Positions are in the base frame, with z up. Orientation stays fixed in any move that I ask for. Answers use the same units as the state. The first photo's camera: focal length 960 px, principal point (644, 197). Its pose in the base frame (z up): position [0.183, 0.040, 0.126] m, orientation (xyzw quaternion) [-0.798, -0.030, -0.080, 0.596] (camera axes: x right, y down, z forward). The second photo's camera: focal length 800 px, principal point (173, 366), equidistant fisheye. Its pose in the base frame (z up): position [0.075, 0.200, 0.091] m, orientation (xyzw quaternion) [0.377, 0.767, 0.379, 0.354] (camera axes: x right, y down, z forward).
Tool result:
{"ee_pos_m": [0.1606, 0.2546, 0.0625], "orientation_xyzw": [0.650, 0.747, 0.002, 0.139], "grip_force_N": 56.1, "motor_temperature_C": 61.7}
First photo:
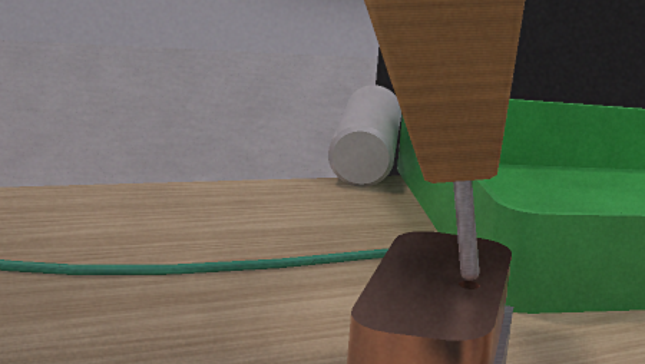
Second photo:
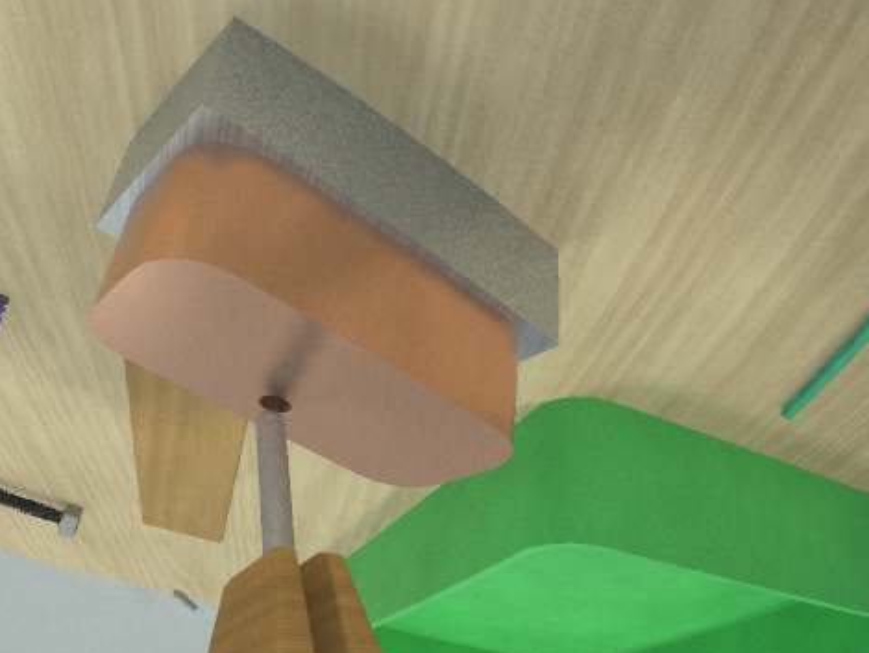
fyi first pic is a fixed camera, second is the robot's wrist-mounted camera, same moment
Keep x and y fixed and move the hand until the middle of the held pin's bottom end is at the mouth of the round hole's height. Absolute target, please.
[0.1606, 0.2546, 0.0612]
